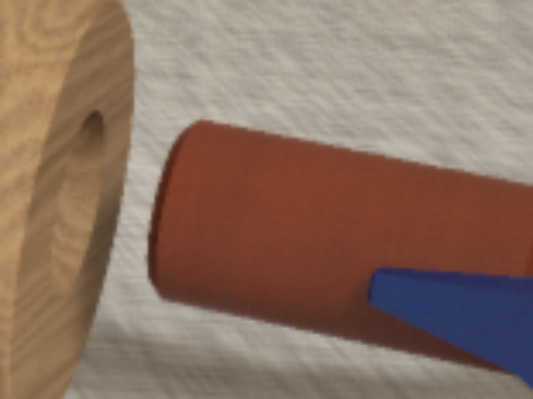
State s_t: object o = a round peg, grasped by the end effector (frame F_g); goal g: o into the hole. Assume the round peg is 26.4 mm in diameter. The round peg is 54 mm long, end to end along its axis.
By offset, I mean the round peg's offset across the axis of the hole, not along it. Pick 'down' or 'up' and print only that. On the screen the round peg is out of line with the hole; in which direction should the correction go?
down
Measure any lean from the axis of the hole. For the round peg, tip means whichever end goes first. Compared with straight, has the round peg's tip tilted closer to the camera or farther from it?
Farther from the camera.
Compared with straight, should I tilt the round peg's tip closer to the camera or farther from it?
Closer to the camera.
